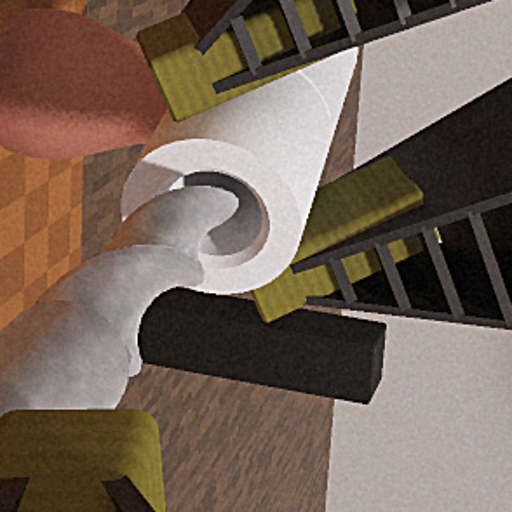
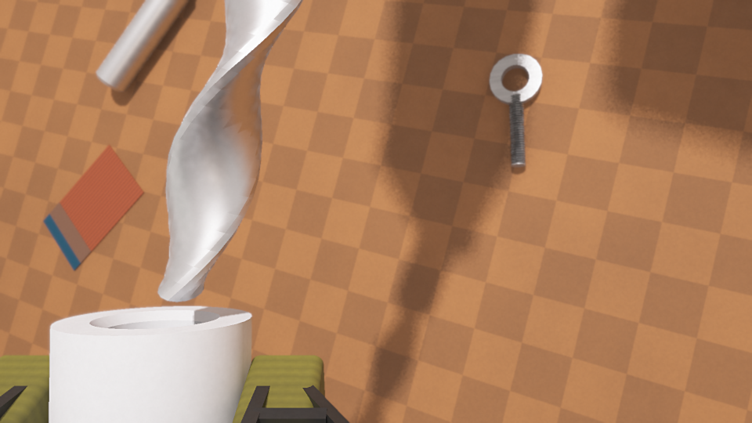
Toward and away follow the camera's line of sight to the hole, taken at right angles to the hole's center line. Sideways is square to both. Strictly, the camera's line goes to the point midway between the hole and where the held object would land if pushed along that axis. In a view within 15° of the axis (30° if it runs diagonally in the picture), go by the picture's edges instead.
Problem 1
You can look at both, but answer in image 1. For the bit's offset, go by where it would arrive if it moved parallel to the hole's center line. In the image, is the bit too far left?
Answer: Yes
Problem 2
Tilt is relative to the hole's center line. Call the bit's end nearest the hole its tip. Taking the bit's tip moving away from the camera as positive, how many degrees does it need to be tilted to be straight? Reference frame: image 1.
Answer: -19°
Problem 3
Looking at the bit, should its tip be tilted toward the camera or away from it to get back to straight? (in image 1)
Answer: toward
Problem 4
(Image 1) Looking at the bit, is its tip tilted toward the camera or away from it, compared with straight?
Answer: away
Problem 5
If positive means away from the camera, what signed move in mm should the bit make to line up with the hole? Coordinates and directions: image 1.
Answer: +2.9 mm
